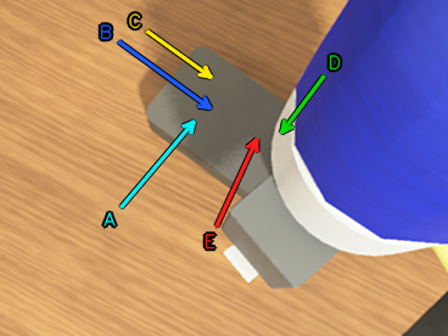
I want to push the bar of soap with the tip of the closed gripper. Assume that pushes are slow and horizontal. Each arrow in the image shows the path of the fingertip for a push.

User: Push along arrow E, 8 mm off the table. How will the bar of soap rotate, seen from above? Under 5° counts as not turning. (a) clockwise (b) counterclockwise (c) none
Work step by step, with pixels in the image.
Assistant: The push goes from [216, 225] to [256, 139].
In the image, it goes mostly up.
The center of mass is at [229, 126].
The push's line passes right of the center of mass.
Pushing up, right of the center of mass, turns it counterclockwise.
Answer: b
